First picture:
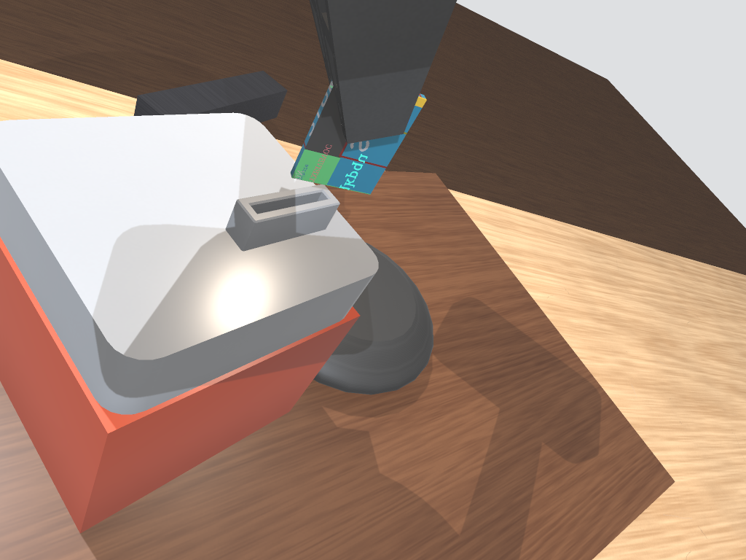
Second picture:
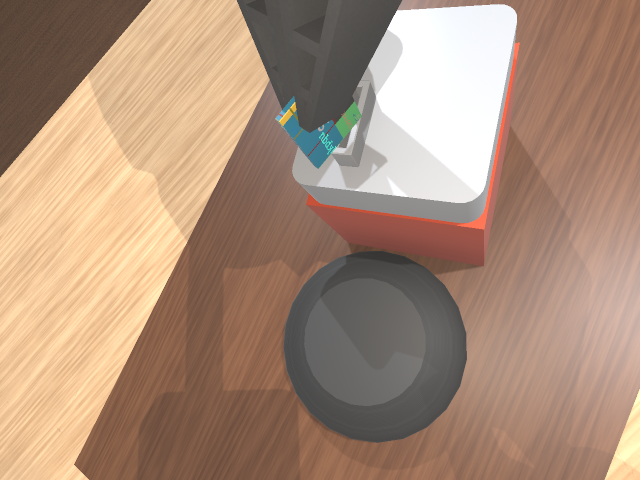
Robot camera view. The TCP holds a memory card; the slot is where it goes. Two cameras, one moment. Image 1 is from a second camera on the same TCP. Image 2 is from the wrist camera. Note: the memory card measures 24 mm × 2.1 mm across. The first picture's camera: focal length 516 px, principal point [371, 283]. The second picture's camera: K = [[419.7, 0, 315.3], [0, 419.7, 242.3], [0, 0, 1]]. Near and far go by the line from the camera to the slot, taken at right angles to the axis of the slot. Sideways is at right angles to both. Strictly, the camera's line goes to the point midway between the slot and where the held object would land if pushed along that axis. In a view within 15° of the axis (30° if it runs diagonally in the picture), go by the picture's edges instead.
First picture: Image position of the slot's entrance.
[292, 200]

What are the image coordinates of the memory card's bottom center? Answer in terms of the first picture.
[331, 184]

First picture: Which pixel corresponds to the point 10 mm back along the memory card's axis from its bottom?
[346, 156]

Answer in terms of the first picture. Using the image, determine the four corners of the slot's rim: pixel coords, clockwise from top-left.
[251, 204], [322, 190], [329, 197], [257, 212]

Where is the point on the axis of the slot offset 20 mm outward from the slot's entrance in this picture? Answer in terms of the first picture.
[321, 139]

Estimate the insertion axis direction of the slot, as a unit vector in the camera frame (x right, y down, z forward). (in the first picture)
[-0.45, 0.63, 0.63]

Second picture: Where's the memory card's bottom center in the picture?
[338, 141]

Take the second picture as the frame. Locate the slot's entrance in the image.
[350, 116]

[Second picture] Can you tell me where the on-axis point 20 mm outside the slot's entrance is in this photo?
[332, 83]

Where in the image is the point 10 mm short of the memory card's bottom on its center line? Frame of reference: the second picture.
[328, 127]

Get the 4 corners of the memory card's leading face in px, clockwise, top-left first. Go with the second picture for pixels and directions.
[357, 114], [362, 116], [318, 169], [314, 166]

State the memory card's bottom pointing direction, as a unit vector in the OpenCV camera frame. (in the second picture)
[0.36, 0.27, 0.90]

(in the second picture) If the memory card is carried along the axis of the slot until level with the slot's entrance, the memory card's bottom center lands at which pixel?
[341, 146]

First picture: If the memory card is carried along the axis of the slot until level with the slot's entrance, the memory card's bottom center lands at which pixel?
[326, 194]

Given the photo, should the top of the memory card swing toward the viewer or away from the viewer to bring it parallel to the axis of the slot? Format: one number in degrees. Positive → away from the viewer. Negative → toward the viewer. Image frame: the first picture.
0

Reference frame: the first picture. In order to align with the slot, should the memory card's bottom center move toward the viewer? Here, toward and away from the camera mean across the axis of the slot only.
yes

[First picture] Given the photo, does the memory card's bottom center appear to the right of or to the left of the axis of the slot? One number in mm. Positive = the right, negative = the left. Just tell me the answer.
7.3

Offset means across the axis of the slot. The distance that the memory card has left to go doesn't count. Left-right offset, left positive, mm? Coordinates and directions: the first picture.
-7.3 mm

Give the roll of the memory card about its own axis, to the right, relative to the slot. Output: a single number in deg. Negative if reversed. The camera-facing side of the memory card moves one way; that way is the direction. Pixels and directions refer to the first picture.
-27

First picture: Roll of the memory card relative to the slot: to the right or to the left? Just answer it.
left

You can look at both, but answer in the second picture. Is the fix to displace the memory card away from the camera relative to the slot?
Yes

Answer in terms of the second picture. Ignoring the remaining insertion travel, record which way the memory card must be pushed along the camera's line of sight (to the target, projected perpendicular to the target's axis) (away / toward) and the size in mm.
Away, 9.2 mm

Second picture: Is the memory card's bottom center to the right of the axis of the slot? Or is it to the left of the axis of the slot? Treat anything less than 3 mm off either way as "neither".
left

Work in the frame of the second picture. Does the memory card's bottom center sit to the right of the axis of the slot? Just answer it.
no
